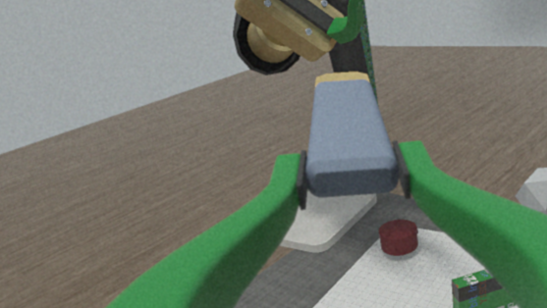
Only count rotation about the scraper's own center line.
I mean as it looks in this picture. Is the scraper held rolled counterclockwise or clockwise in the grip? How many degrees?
2° clockwise
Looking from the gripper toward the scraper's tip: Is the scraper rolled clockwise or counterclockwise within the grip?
Clockwise
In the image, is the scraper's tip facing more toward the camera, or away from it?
Away
